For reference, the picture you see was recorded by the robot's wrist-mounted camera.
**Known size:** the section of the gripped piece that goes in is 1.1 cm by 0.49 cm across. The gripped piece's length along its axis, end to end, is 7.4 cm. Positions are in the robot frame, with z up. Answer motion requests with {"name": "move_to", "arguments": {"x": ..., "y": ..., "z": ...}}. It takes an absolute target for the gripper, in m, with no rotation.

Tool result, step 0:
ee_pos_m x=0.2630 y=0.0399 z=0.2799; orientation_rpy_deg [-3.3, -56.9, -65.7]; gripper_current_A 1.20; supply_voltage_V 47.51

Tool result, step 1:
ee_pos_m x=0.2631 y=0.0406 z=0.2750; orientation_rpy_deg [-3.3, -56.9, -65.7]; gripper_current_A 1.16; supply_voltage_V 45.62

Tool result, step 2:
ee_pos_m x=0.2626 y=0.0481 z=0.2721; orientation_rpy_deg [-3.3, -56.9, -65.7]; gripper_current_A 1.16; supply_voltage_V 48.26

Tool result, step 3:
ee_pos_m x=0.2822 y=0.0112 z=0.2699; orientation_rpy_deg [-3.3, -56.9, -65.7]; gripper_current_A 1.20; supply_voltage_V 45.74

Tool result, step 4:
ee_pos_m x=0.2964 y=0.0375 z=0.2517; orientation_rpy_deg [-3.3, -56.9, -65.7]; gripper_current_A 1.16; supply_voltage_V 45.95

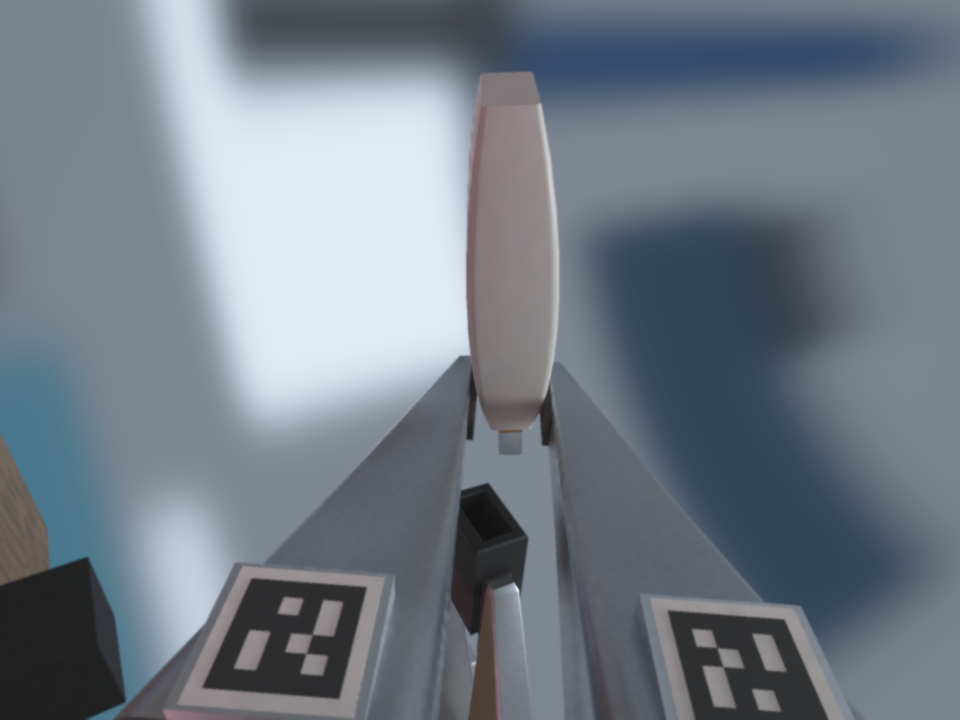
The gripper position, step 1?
x=0.2631 y=0.0406 z=0.2750
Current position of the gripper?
x=0.2964 y=0.0375 z=0.2517
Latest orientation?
[-3.3, -56.9, -65.7]
